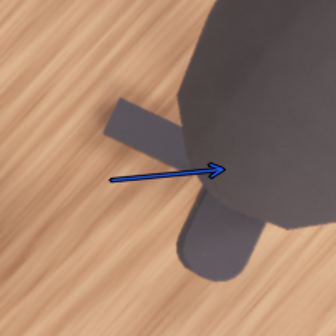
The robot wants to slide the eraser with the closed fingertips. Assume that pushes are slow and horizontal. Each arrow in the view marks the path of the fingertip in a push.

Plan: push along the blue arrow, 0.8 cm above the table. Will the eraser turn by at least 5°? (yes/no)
yes
